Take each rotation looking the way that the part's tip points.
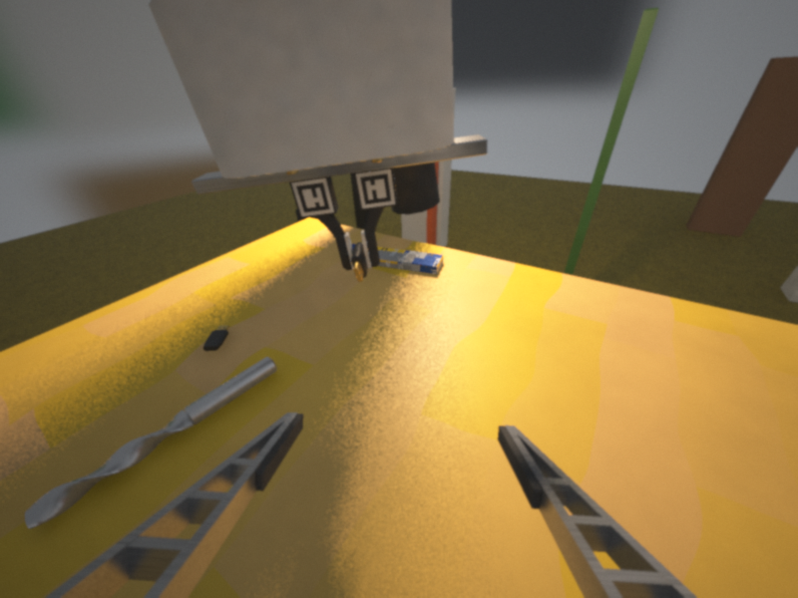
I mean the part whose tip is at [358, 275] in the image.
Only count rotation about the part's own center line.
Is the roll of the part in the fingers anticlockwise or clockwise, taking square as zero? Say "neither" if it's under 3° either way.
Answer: clockwise
